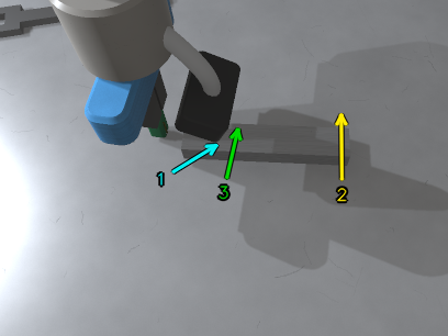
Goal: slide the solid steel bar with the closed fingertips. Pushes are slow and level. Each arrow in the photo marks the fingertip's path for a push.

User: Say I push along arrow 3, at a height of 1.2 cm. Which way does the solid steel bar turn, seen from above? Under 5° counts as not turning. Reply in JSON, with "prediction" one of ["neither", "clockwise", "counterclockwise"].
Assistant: {"prediction": "clockwise"}
